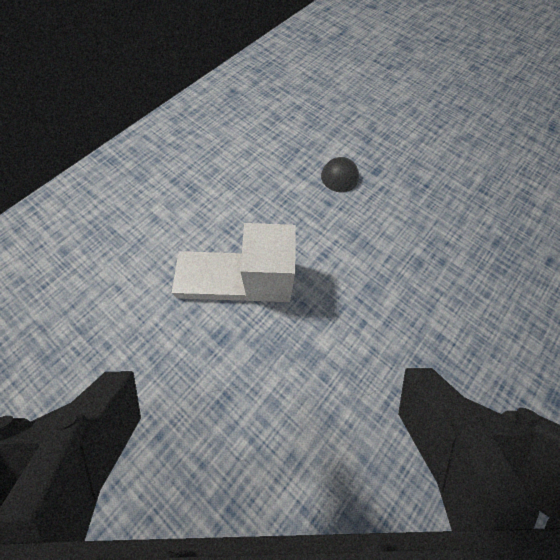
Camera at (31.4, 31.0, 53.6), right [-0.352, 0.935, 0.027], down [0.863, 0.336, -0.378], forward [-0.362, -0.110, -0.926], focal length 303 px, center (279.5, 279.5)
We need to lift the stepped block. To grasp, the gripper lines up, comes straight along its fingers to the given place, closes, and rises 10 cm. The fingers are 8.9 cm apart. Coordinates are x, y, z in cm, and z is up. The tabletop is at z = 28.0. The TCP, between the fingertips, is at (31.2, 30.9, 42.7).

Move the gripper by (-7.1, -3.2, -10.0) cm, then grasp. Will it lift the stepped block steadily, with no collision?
Yes
